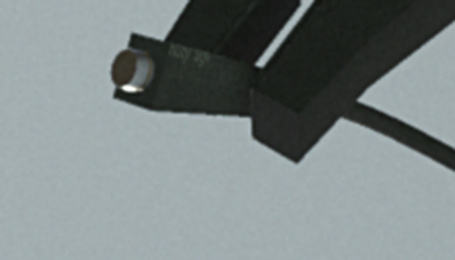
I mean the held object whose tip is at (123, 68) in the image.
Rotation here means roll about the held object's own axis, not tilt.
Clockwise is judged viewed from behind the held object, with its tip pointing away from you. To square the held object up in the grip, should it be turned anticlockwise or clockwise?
Anticlockwise
